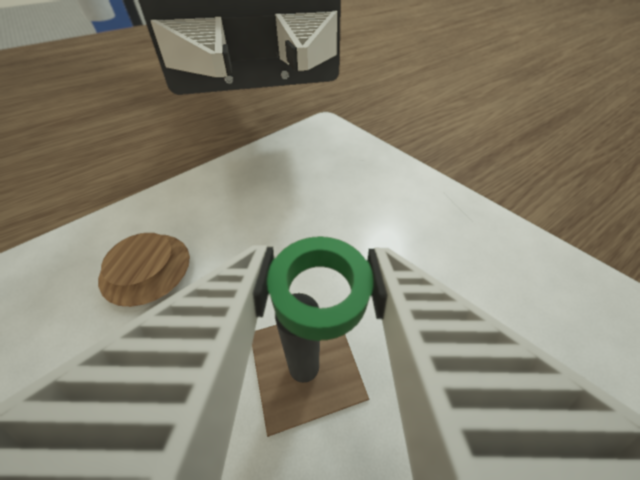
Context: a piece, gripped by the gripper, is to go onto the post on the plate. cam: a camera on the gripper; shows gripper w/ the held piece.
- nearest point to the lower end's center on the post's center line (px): (294, 292)
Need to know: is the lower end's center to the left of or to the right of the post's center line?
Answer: right
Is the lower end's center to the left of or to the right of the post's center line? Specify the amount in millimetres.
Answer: right, 7.1 mm
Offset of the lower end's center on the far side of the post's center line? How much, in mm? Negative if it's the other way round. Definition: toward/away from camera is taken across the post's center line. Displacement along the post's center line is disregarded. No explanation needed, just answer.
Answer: -0.7
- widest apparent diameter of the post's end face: 34 px
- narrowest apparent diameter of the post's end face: 31 px
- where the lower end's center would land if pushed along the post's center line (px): (319, 311)
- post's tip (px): (297, 310)
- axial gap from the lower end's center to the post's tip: 11.7 mm
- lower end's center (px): (320, 293)
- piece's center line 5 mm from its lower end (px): (320, 284)
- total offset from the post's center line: 7.2 mm
